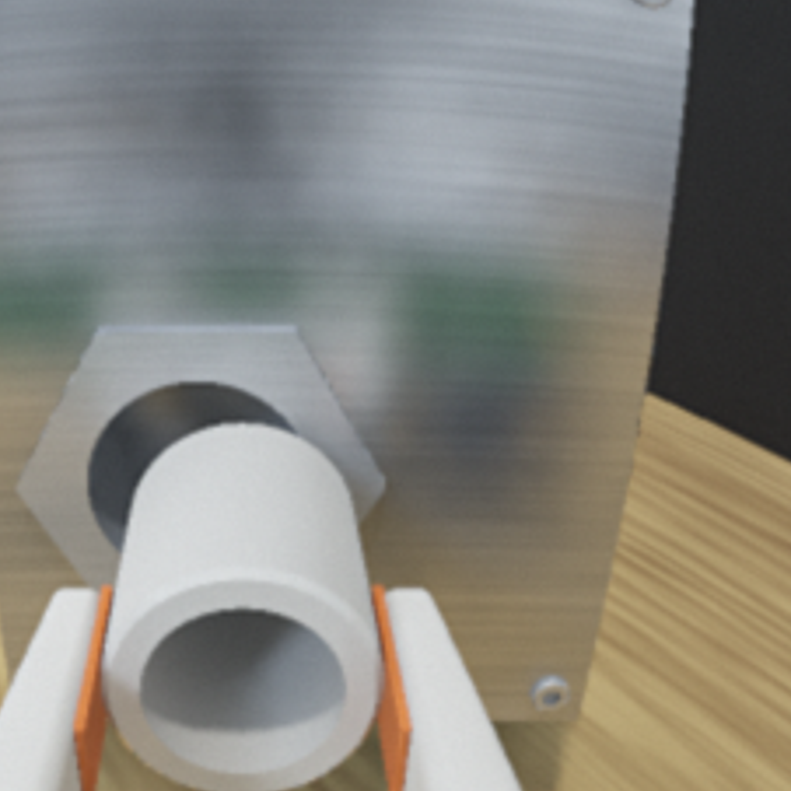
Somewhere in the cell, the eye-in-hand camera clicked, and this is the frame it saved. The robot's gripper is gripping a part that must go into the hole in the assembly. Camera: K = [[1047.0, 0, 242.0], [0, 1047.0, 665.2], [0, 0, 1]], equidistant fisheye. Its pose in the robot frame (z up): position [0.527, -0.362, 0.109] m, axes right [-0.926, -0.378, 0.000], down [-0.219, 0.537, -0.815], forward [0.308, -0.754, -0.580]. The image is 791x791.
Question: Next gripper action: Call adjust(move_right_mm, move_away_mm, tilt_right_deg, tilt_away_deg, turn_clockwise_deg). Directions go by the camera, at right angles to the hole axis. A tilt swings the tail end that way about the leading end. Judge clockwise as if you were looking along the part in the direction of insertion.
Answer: adjust(-5.2, -3.9, 0, 0, 0)
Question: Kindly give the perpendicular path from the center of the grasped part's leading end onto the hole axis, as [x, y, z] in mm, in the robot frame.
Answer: [4.6, 1.9, 4.2]
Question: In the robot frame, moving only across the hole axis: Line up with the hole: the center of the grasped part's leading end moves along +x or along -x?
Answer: +x
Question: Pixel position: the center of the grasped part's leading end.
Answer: [242, 527]
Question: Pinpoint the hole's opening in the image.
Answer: [199, 486]
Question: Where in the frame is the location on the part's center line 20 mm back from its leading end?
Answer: [242, 622]
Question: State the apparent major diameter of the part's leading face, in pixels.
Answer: 222
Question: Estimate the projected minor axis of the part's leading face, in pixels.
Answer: 195
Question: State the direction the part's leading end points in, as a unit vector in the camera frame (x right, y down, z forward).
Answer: [0.00, -0.58, 0.81]
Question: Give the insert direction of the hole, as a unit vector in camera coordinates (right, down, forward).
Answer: [0.00, -0.58, 0.81]
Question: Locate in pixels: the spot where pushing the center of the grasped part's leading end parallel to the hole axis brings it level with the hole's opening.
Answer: [242, 519]
